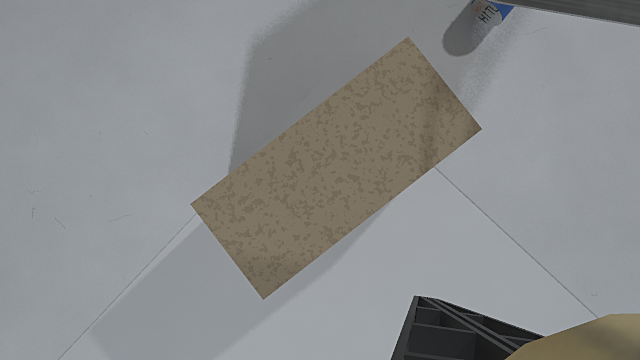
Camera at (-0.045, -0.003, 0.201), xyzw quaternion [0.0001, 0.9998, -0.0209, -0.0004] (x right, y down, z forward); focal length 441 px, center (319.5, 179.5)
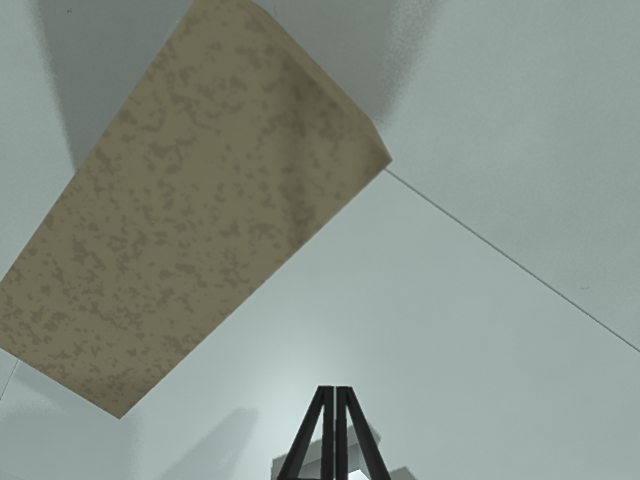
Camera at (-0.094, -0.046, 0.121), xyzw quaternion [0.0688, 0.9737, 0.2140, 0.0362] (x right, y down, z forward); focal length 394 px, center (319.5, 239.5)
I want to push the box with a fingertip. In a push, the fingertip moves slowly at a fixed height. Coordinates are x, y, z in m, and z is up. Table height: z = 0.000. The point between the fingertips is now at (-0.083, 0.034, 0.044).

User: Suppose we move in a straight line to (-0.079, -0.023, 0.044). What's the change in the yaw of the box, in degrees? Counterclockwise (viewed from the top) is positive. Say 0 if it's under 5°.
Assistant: 19
